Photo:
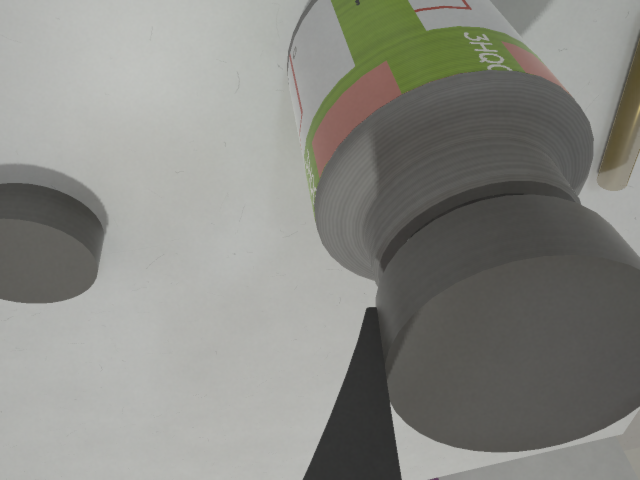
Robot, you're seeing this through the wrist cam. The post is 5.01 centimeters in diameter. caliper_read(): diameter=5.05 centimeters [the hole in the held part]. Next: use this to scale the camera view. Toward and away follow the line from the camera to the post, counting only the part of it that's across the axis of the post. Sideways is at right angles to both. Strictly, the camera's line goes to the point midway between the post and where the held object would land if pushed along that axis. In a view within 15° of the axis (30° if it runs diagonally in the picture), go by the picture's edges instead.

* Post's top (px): (477, 255)
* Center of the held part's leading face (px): (498, 300)
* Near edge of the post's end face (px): (450, 197)
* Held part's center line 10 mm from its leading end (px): (512, 333)
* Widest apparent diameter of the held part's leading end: 258 px
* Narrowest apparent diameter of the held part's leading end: 179 px
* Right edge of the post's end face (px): (580, 214)
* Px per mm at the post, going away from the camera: 2.3
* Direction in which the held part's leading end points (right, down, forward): [0.01, -0.56, 0.83]
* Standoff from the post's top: 0.0126 m
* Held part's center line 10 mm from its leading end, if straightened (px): (516, 340)
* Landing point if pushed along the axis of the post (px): (477, 256)
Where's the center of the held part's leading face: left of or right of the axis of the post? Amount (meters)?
0.0000 m
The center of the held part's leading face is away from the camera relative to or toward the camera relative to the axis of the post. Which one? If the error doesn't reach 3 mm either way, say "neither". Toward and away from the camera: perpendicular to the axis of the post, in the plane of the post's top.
neither
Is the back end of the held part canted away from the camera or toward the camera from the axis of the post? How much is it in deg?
17° toward
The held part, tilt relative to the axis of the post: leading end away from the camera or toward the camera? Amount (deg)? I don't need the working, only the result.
17° away
